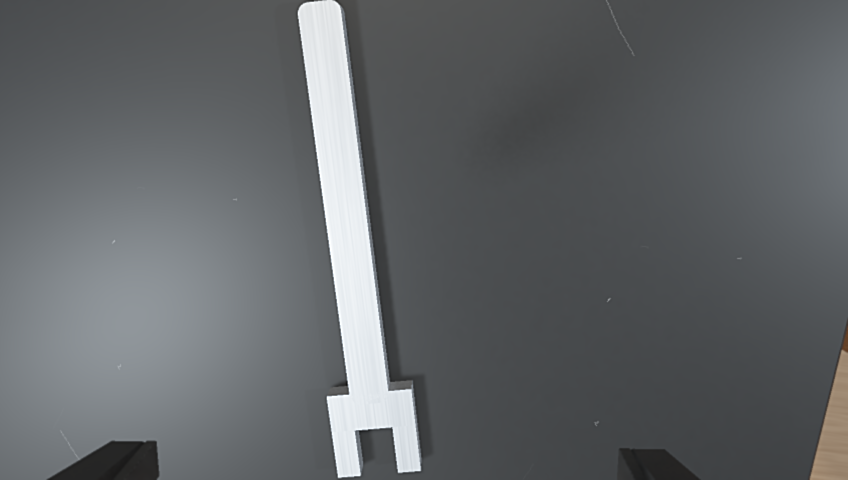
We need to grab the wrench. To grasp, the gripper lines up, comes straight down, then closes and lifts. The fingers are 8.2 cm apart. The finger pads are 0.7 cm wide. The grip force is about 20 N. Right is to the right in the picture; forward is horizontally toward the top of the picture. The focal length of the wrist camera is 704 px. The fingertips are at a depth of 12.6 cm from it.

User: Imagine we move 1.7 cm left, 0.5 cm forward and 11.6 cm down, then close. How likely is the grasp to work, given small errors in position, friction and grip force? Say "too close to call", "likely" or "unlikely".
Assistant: too close to call

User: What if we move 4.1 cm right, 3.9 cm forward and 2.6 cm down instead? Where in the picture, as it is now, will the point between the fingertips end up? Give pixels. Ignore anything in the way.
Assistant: [597, 225]

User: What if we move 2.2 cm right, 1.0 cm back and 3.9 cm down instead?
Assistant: [492, 415]

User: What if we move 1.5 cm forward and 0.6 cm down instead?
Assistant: [387, 370]

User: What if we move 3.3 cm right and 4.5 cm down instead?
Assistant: [538, 369]

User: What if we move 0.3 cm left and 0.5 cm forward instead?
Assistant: [369, 436]

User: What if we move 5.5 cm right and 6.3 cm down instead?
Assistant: [613, 343]
